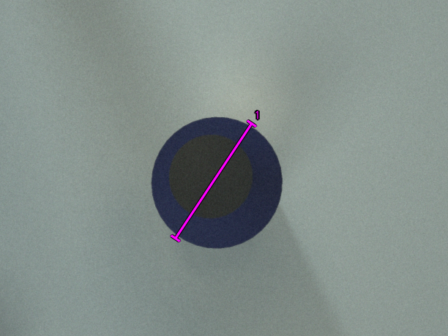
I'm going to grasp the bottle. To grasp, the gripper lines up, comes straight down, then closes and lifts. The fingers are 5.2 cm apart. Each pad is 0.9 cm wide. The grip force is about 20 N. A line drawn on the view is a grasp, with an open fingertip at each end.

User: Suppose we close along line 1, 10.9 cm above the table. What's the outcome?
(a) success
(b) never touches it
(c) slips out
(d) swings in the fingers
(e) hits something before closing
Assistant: a
